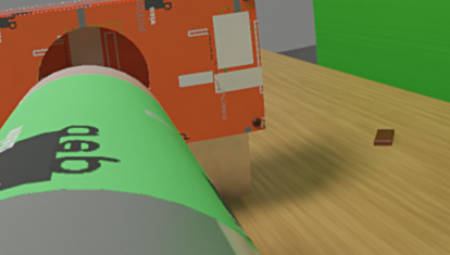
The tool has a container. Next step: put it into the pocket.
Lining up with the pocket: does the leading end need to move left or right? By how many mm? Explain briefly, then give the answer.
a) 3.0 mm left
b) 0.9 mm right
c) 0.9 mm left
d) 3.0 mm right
Leading end at (90, 142), pocket at (93, 82)
Gap along the axis ≈ 75.5 mm
Pushed straight in, it lands at (98, 95)
Its miss has a component of 5.4 px right
Scale that way ≈ 1.8 px/mm
Offset = 5.4 / 1.8 = 3.0 mm
Final answer: a

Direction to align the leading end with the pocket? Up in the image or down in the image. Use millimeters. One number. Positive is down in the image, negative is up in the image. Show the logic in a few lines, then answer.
Leading end at (90, 142), pocket at (93, 82)
Gap along the axis ≈ 75.5 mm
Pushed straight in, it lands at (98, 95)
Its miss has a component of 13.1 px down in the image
Scale that way ≈ 1.74 px/mm
Offset = 13.1 / 1.74 = 7.5 mm
Final answer: -7.5

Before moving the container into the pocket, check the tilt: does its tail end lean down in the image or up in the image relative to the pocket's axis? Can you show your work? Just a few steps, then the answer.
Leading end at (90, 142)
50 mm back along its center line: (89, 199)
If it were straight, that would be at (78, 203)
The difference has a component of 4.0 px up in the image
At about 3.06 px/mm, that's 4.0 / 3.06 = 1.3 mm
Its tail end leans asin(1.3 / 50) = 1° that way, so its leading end points down in the image
Final answer: Up

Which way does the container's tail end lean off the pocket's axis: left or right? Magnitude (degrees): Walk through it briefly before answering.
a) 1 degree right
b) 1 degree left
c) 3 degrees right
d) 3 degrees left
Leading end at (90, 142)
50 mm back along its center line: (89, 199)
If it were straight, that would be at (78, 203)
The difference has a component of 10.7 px right
At about 3.61 px/mm, that's 10.7 / 3.61 = 3.0 mm
Its tail end leans asin(3.0 / 50) = 3° that way, so its leading end points left
Final answer: c

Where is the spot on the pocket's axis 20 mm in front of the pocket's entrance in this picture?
(91, 91)

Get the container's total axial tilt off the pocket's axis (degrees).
4 degrees

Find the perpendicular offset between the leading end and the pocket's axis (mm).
8.1 mm
